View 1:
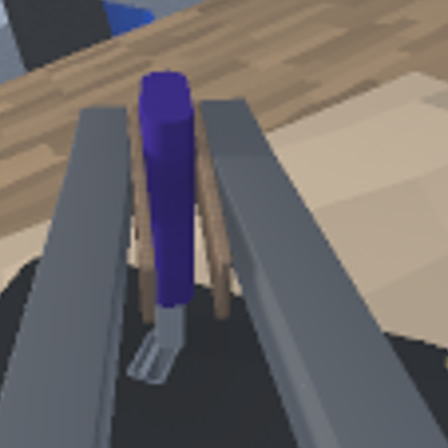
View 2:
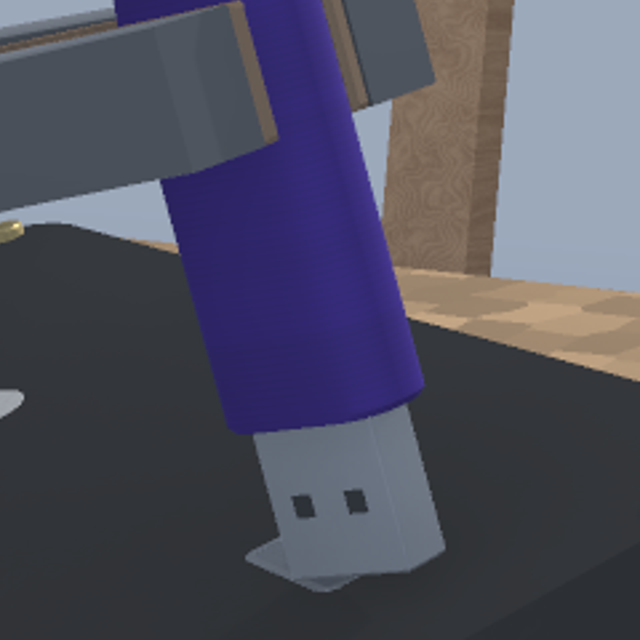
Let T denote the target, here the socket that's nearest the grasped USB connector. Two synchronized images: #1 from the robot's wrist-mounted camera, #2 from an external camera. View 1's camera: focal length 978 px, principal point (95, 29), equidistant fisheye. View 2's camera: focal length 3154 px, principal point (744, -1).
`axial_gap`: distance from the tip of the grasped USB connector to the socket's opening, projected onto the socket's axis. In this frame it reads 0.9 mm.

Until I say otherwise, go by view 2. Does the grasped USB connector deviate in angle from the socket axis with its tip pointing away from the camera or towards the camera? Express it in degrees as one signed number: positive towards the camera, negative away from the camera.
9
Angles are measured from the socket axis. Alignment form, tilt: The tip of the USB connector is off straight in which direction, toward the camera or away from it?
The tip is off straight by 9° toward the camera.
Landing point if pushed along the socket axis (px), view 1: (167, 329)
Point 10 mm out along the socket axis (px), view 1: (162, 312)
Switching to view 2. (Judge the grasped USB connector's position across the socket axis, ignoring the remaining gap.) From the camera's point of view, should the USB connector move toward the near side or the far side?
Toward the far side.
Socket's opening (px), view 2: (317, 557)
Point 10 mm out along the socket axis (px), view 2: (279, 439)
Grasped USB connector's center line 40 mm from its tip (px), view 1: (166, 144)
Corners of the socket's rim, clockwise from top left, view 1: (153, 332), (179, 340), (158, 381), (130, 373)
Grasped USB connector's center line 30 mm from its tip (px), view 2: (263, 180)
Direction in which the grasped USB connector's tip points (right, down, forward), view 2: [0.25, 0.96, 0.08]
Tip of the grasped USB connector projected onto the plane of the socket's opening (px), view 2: (372, 577)
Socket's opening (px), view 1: (155, 356)
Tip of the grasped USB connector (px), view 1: (168, 325)
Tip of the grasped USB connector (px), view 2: (369, 566)
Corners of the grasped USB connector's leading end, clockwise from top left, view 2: (291, 581), (329, 560), (448, 551), (410, 572)
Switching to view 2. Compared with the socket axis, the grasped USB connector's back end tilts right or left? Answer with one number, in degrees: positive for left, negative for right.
-2
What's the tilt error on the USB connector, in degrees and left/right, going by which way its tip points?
2° left
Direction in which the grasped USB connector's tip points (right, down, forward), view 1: [0.05, 0.89, 0.45]
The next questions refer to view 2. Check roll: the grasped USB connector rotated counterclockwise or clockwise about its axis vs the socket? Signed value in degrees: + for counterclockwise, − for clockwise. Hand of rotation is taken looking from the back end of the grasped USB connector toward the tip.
22
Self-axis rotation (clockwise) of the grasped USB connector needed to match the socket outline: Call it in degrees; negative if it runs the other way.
22
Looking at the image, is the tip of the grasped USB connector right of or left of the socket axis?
Right
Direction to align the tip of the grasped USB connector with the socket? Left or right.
Left
